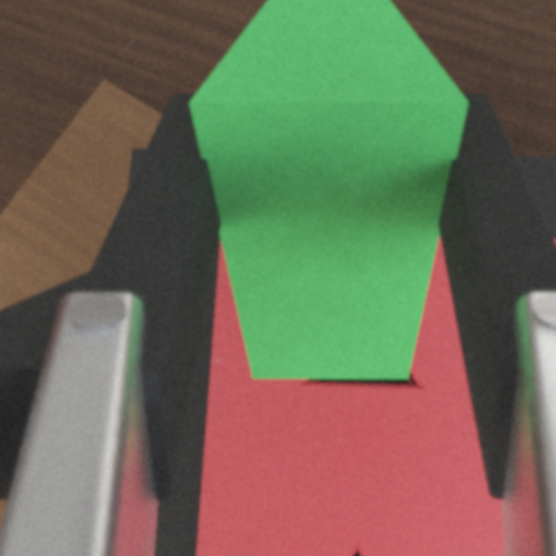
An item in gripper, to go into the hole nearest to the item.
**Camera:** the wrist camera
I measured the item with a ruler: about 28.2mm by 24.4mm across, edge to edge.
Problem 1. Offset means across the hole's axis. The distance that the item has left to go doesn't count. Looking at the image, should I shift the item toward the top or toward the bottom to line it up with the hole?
Shift it toward the top of the image.

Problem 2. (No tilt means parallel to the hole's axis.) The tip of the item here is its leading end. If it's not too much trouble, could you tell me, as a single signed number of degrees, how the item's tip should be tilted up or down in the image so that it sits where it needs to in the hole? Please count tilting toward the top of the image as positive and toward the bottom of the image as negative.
+10°

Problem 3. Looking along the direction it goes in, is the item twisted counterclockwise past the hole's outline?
Yes.

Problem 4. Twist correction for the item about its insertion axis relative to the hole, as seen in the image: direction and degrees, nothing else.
clockwise 2°

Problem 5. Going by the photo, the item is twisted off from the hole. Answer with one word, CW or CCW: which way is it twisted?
CCW

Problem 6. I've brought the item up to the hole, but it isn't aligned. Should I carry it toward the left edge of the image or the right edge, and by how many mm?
The right edge, 5 mm

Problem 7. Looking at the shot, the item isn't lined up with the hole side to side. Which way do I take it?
Right

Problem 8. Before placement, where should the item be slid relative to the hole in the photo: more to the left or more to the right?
It should be slid more to the right.

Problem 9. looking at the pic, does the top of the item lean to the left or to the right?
right

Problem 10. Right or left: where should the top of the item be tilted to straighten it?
left
